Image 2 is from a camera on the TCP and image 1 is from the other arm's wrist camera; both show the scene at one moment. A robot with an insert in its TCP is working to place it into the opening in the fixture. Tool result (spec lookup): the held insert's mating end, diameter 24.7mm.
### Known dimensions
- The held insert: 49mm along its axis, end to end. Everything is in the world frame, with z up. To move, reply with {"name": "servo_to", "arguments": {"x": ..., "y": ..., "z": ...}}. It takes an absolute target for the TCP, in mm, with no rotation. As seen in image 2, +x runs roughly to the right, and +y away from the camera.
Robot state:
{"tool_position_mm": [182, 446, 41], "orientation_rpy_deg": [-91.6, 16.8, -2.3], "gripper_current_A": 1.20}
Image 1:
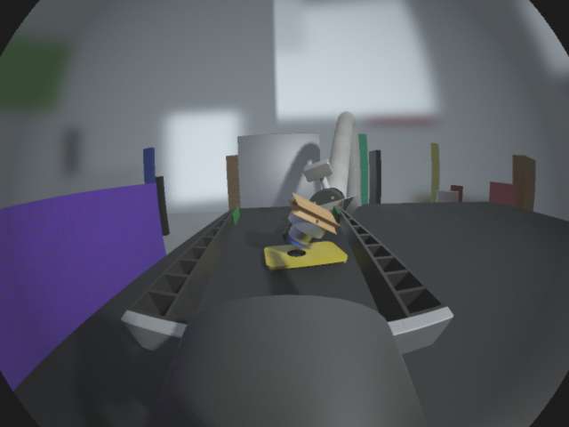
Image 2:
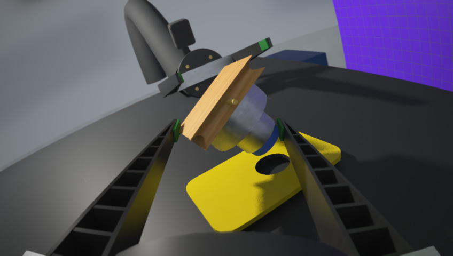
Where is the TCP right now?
[182, 446, 41]
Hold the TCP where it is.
{"name": "servo_to", "arguments": {"x": 182, "y": 446, "z": 41}}
